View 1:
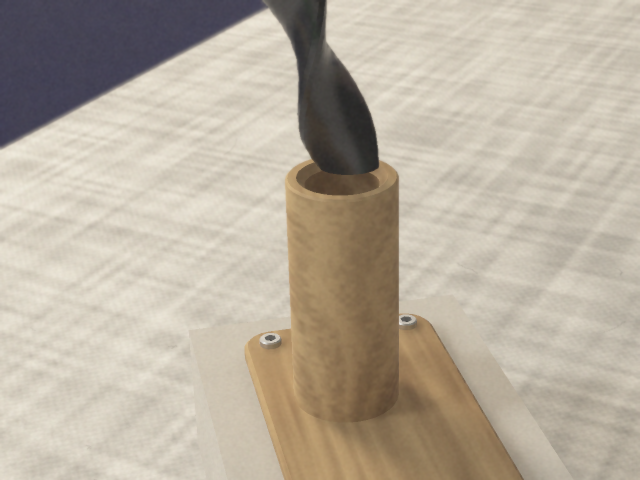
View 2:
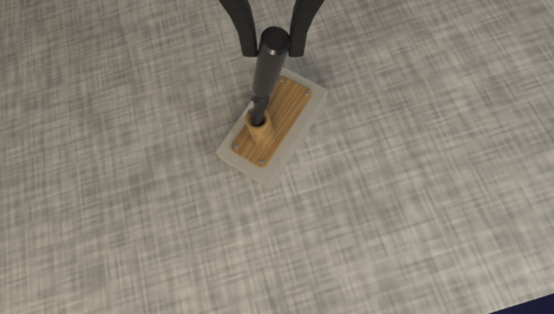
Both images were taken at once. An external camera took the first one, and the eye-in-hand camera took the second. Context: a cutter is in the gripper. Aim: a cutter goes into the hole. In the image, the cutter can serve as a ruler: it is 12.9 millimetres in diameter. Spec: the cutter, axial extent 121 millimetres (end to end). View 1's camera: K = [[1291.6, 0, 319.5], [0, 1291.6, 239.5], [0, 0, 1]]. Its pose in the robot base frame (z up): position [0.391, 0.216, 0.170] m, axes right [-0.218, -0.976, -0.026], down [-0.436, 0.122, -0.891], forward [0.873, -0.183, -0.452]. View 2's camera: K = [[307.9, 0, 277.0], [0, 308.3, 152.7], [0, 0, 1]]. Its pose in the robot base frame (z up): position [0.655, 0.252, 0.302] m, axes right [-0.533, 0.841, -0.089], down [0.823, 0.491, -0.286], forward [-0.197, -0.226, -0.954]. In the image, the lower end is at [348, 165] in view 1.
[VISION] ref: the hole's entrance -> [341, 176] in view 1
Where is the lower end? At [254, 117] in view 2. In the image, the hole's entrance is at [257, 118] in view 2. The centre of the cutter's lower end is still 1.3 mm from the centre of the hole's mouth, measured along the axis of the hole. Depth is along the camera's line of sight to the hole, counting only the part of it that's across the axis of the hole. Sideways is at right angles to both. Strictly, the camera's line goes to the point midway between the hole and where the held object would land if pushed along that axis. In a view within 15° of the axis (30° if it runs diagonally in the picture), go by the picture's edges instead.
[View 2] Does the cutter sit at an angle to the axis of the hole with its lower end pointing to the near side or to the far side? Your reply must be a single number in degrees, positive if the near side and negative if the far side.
-12
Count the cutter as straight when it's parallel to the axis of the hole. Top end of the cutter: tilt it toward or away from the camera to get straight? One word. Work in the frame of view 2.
away
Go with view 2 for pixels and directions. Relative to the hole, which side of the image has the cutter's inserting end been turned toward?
Left
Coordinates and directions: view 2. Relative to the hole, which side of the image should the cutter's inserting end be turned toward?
Right
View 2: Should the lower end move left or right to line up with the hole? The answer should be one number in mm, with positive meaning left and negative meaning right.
-2
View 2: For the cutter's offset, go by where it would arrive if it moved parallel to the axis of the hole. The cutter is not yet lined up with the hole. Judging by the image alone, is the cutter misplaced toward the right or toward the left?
Toward the left
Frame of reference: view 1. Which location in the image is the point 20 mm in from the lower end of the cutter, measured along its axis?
[315, 64]
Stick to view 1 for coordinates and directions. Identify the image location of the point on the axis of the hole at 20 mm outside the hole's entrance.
[339, 67]
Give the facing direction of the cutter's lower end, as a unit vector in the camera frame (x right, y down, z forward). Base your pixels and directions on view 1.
[0.28, 0.82, 0.49]
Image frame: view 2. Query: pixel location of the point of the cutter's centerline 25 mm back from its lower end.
[257, 108]
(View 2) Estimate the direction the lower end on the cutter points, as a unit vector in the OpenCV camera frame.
[-0.14, 0.15, 0.98]
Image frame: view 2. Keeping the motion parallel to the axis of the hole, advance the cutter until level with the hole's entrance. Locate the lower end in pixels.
[254, 118]
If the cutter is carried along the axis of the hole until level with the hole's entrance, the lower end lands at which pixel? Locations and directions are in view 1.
[348, 172]
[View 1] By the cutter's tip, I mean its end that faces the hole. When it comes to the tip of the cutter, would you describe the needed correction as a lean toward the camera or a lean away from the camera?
Toward
